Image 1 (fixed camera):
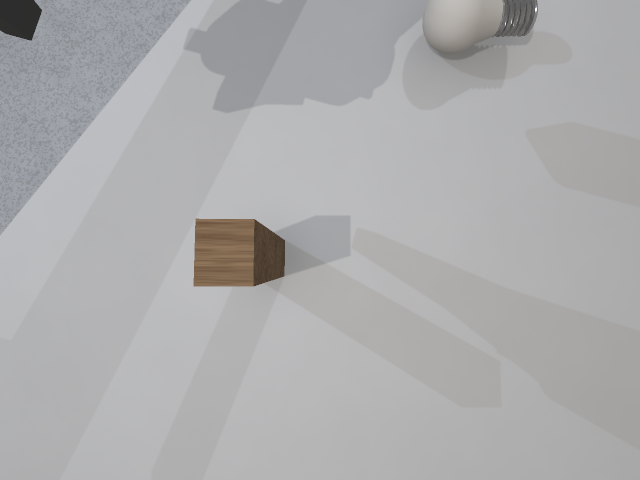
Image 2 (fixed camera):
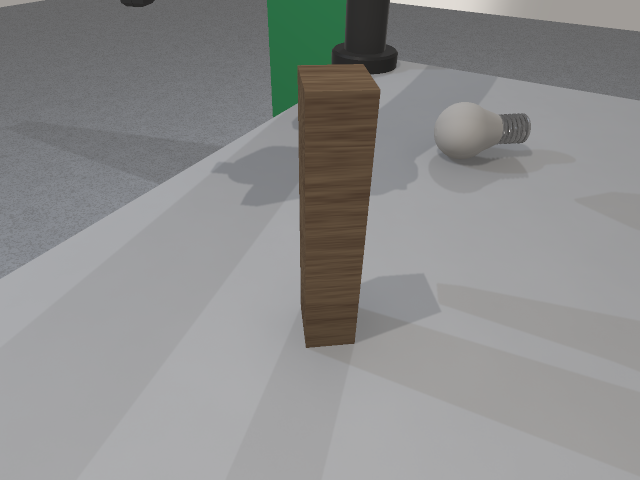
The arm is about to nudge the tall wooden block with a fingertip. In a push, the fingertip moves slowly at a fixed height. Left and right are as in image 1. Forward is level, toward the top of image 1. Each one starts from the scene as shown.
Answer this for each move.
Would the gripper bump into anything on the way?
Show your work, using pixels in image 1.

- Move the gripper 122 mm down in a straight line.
Path of the gripper's tip: (27, 24) to (159, 133)
Height above the table: 136 mm to 14 mm
Nothing is in the way.
Answer: No

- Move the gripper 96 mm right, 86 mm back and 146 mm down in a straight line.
Path of the gripper's tip: (27, 24) to (286, 246)
Height above the table: 136 mm to -10 mm
After 133 mm, a finger hits the tall wooden block at (219, 218).
Answer: Yes

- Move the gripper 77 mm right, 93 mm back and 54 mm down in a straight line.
Path of the gripper's tip: (27, 24) to (236, 251)
Height above the table: 136 mm to 82 mm
After 106 mm, a finger hits the tall wooden block at (196, 219).
Answer: Yes

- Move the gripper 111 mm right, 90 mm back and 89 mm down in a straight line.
Path of the gripper's tip: (27, 24) to (301, 248)
Height above the table: 136 mm to 47 mm
After 124 mm, a finger hits the tall wooden block at (248, 219).
Answer: Yes
